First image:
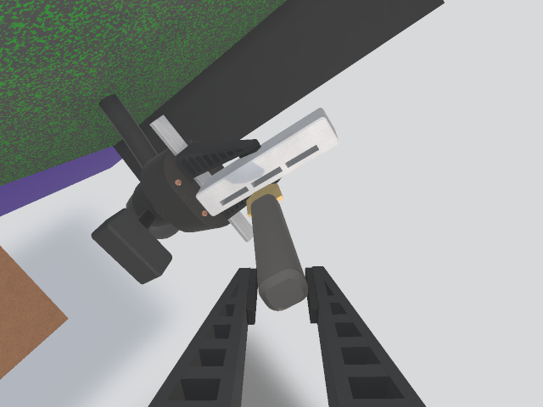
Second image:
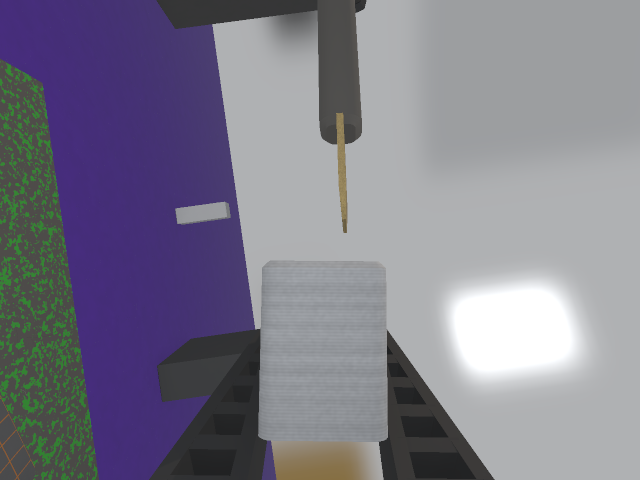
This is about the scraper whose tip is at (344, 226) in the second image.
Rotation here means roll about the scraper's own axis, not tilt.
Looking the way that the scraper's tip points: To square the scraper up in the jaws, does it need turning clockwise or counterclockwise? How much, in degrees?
clockwise, 27°
